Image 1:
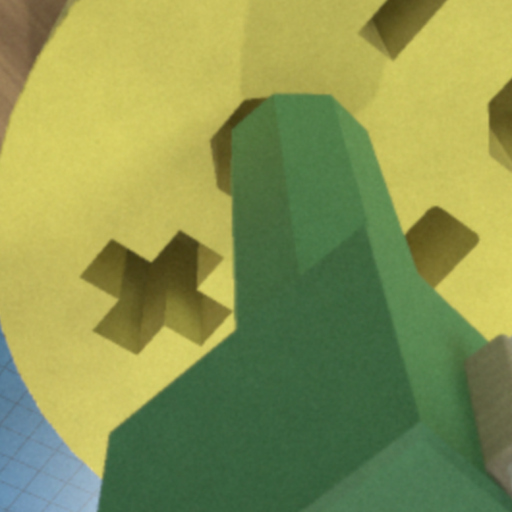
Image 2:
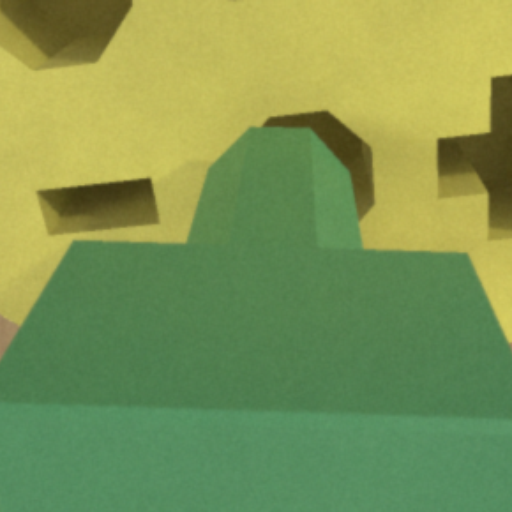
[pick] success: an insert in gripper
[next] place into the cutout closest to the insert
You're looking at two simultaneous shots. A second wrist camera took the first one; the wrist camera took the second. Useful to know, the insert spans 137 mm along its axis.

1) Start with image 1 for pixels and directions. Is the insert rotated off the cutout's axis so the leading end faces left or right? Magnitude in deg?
0 degrees

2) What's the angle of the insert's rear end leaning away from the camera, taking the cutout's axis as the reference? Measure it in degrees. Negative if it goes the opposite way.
0

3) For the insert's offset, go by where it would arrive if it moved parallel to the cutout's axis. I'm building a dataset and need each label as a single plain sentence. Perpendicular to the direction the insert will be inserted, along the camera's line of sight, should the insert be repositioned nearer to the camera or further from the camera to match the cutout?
It should be repositioned further from the camera.

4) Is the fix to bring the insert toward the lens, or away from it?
Away from the lens, 4.3 mm.

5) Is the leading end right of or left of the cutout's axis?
Right

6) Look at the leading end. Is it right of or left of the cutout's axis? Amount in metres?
0.0050 m right
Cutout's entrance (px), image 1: (279, 156)
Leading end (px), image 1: (299, 155)
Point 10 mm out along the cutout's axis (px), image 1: (281, 173)
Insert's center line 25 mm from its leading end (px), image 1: (307, 203)
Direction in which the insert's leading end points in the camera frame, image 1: [-0.14, -0.42, 0.90]
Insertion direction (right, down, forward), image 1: [-0.14, -0.42, 0.90]
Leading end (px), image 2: (278, 198)
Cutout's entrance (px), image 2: (305, 184)
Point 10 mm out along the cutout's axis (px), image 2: (305, 196)
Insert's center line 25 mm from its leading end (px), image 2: (276, 236)
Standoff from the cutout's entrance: 0.0102 m
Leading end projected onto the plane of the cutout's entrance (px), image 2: (278, 185)
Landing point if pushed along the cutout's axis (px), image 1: (296, 138)
